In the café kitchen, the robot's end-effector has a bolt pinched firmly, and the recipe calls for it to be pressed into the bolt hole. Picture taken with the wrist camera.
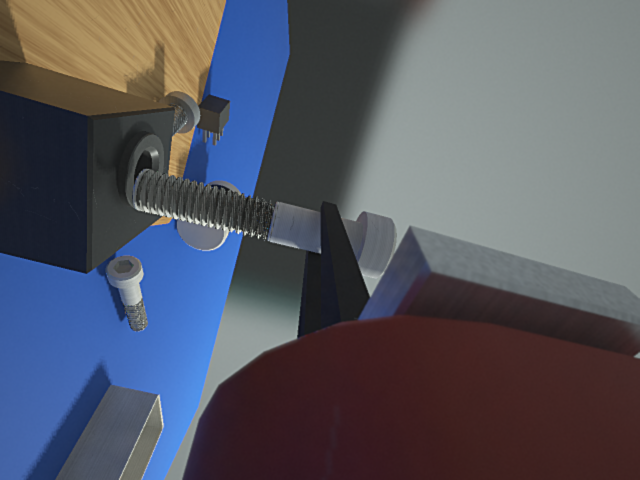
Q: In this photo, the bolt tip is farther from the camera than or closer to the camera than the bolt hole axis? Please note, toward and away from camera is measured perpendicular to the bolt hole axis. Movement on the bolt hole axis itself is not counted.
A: closer
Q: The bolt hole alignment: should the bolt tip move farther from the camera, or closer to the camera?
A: farther
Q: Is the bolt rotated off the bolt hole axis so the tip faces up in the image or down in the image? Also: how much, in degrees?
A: down, 2 degrees
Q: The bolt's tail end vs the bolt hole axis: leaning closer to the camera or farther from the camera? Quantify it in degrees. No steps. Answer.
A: farther, 2 degrees
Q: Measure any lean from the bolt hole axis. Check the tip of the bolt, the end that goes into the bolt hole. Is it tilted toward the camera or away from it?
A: Toward the camera
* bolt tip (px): (142, 189)
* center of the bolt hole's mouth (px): (147, 172)
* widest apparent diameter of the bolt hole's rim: 41 px
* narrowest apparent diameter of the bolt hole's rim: 18 px
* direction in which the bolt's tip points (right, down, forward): [-0.96, -0.23, -0.14]
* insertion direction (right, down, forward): [-0.96, -0.26, -0.10]
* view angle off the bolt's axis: 69 degrees
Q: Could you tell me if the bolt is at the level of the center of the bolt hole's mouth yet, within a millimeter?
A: no
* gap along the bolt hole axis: 6 mm
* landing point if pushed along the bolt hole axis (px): (125, 184)
